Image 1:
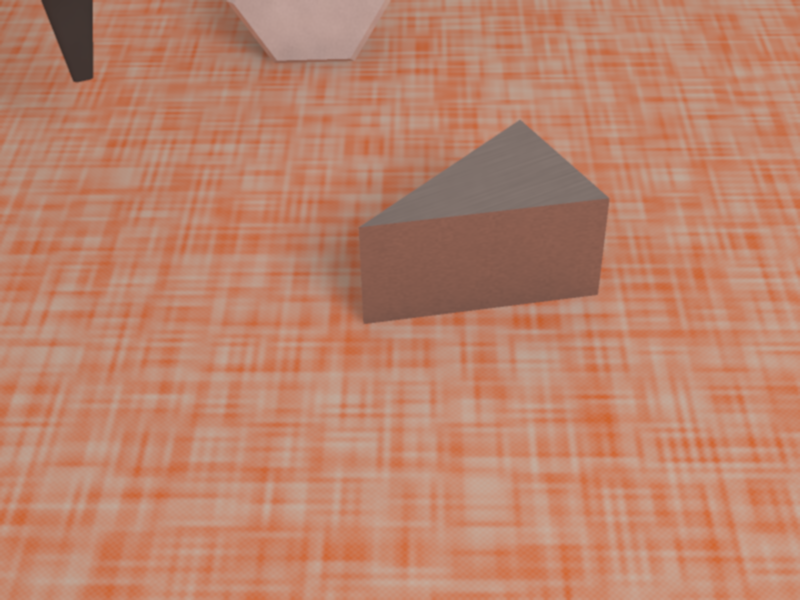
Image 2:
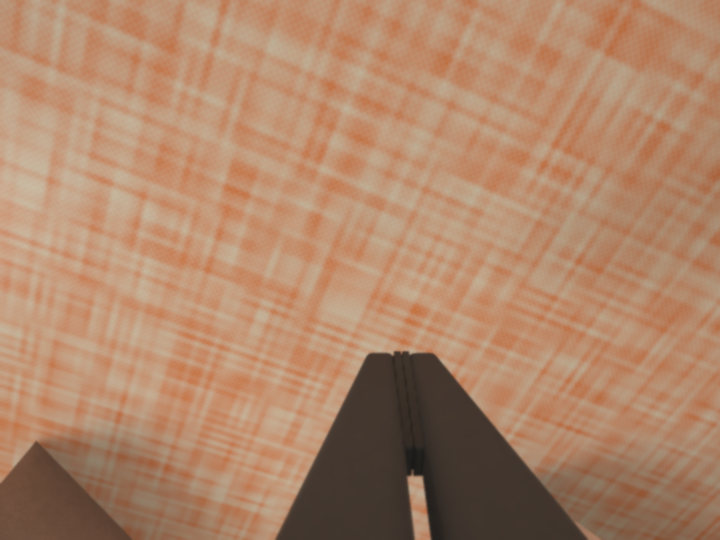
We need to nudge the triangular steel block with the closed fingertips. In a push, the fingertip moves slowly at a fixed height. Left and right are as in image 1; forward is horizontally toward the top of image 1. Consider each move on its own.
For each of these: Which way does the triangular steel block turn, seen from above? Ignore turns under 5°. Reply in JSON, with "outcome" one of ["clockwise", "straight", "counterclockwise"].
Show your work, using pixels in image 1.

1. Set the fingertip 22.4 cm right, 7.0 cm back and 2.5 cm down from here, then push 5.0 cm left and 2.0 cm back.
Center of mass: (495, 229)
Path: (701, 232) to (560, 271)
Looking along the push, its line passes 2.2 cm left of the center of mass.
Pushing on the left turns it clockwise.
Answer: {"outcome": "clockwise"}

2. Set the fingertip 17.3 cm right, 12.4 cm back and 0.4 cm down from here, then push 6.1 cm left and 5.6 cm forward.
Center of mass: (495, 229)
Path: (575, 292) to (375, 184)
Looking along the push, its line passes 2.3 cm left of the center of mass.
Pushing on the left turns it clockwise.
Answer: {"outcome": "clockwise"}

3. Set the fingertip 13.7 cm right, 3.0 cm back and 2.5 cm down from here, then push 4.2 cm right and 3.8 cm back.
Center of mass: (495, 229)
Path: (445, 169) to (569, 231)
Looking along the push, its line passes 2.2 cm left of the center of mass.
Pushing on the left turns it clockwise.
Answer: {"outcome": "clockwise"}

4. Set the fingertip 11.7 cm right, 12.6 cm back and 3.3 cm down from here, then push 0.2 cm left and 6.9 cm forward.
Center of mass: (495, 229)
Path: (390, 366) to (387, 232)
Looking along the push, its line passes 3.7 cm left of the center of mass.
Pushing on the left turns it clockwise.
Answer: {"outcome": "clockwise"}

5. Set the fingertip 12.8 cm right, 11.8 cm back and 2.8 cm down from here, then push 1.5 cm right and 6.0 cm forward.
Center of mass: (495, 229)
Path: (424, 336) to (464, 220)
Looking along the push, its line passes 1.3 cm left of the center of mass.
Pushing on the left turns it clockwise.
Answer: {"outcome": "clockwise"}
